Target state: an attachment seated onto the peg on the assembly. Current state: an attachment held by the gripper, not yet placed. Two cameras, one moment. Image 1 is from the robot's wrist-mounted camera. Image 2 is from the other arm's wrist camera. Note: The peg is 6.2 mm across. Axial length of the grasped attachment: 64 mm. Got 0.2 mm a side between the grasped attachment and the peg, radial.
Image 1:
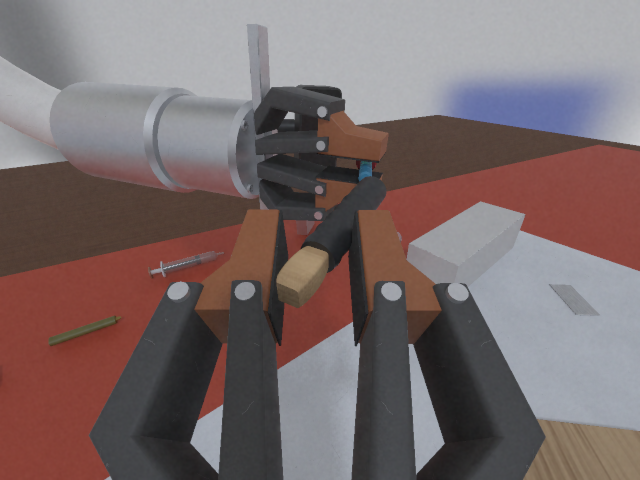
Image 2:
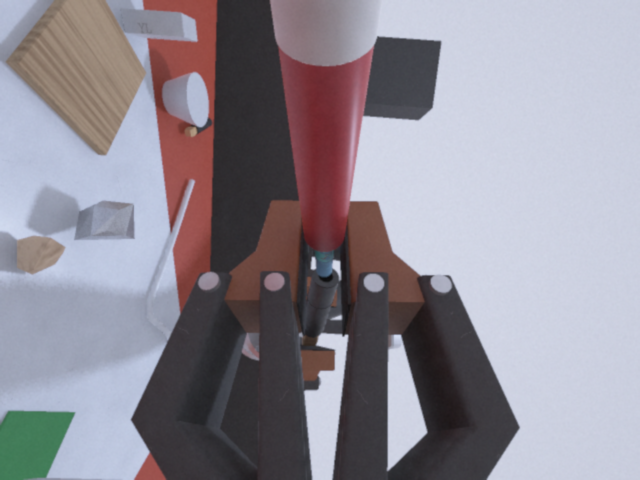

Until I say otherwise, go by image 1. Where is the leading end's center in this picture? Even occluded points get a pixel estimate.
(372, 189)
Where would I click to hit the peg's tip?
(365, 178)
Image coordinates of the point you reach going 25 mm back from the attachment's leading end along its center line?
(347, 220)
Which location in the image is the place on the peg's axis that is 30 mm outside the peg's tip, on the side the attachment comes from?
(363, 202)
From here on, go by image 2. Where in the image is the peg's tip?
(324, 269)
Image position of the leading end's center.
(325, 276)
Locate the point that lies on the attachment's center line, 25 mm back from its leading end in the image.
(317, 306)
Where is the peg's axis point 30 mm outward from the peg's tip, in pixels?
(323, 290)
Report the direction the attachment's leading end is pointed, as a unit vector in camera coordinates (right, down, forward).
[0.14, -0.68, -0.72]
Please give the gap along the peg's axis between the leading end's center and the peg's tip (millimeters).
17.1
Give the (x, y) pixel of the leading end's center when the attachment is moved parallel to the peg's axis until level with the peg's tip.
(326, 262)
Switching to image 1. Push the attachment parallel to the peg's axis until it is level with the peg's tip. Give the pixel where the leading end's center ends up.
(372, 177)
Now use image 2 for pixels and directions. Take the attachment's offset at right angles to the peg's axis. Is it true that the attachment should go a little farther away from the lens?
No
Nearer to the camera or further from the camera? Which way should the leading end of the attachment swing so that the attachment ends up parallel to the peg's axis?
Nearer
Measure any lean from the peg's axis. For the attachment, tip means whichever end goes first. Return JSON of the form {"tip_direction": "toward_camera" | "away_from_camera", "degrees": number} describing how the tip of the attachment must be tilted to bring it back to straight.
{"tip_direction": "toward_camera", "degrees": 19.2}
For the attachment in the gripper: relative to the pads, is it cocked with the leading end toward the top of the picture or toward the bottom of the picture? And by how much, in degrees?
28.2° up
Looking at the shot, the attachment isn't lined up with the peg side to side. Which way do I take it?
Left
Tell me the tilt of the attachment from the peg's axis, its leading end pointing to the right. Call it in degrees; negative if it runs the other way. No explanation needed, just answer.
8.3
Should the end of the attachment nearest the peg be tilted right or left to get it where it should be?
left
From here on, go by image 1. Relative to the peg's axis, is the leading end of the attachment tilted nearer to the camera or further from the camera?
Nearer
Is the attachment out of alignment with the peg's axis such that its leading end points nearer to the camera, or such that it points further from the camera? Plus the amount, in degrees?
7.2° nearer
